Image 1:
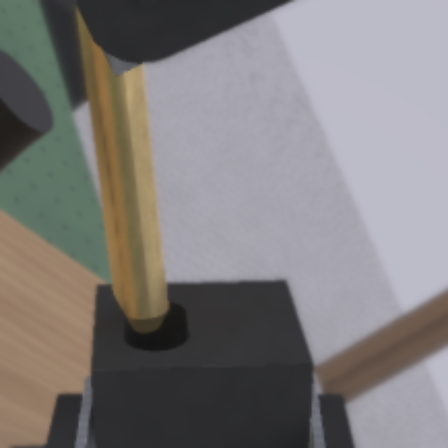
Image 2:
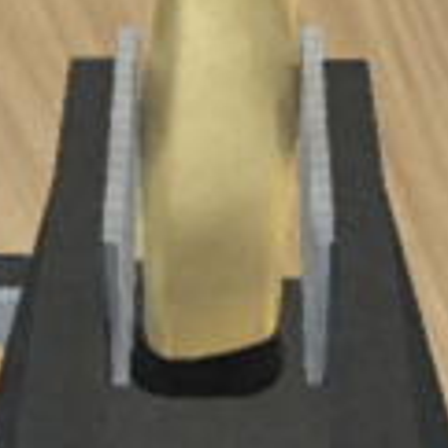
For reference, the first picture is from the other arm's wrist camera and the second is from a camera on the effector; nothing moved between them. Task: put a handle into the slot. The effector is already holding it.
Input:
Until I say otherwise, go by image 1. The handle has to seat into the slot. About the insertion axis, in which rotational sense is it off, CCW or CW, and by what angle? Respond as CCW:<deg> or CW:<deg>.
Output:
CCW:12.9
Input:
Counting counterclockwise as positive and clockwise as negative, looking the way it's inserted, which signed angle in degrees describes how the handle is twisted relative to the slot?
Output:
12.9°
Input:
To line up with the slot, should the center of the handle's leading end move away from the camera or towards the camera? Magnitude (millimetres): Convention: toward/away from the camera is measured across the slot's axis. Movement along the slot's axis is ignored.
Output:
Towards, 0.8 mm
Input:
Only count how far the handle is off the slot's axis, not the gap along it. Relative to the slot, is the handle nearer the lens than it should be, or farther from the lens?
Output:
Farther
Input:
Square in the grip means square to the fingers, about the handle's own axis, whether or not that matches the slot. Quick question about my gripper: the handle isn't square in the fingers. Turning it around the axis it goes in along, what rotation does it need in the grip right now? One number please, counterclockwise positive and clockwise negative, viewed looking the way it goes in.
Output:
-12.9°
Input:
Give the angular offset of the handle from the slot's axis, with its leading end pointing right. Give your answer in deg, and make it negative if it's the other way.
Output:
+4.1
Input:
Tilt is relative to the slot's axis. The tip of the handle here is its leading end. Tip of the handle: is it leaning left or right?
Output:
Right.
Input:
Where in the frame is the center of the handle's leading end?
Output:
(142, 321)
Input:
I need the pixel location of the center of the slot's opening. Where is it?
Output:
(155, 324)
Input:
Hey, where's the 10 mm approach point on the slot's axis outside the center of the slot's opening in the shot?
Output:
(154, 270)
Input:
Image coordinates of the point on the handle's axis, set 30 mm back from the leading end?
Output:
(122, 148)
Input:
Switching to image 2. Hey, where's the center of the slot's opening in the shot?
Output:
(204, 355)
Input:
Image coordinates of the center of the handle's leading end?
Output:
(211, 337)
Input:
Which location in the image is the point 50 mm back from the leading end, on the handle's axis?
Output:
(219, 125)
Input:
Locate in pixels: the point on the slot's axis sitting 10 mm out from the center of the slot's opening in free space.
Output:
(204, 325)
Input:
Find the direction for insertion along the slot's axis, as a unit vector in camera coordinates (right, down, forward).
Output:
[-0.01, 0.45, 0.89]
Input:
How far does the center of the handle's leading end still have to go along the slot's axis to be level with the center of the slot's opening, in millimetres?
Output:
0.4 mm
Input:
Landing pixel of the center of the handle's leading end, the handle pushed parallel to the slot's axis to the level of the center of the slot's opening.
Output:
(211, 339)
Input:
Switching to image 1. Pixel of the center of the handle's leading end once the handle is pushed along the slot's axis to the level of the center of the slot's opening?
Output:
(142, 323)
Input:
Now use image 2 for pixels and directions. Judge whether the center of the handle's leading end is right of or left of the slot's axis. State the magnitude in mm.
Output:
Right, 0.8 mm
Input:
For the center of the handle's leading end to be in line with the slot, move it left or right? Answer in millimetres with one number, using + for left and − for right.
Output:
+0.8
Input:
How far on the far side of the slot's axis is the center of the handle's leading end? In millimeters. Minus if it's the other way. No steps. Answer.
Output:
+2.3
